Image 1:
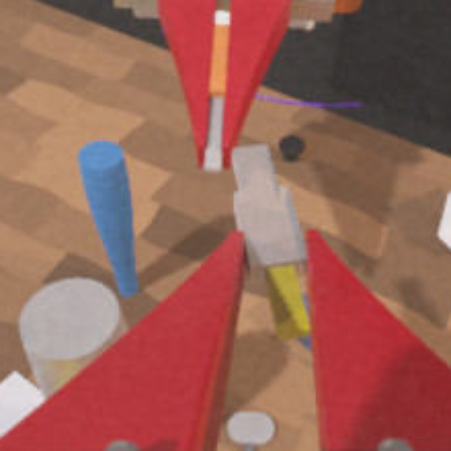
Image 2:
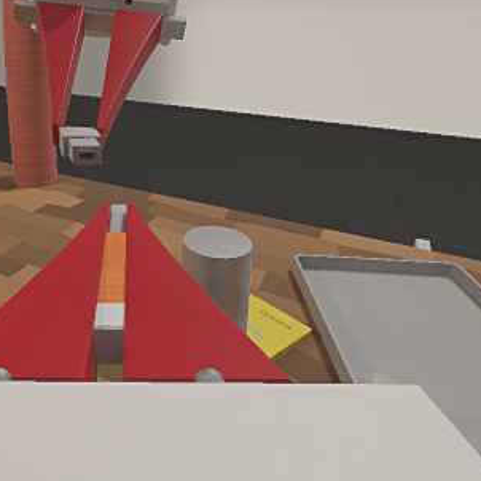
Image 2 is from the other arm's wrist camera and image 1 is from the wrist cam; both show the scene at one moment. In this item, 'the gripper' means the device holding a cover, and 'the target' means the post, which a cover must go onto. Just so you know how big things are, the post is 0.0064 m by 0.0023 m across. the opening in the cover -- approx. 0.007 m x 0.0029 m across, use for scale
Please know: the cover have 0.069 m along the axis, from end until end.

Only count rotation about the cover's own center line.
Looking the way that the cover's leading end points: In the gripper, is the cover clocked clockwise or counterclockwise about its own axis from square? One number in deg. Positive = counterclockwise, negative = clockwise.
-5
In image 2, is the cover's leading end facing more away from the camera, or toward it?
Toward
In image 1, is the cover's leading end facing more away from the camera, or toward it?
Away
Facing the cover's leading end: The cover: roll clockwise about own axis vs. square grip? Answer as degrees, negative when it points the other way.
-5
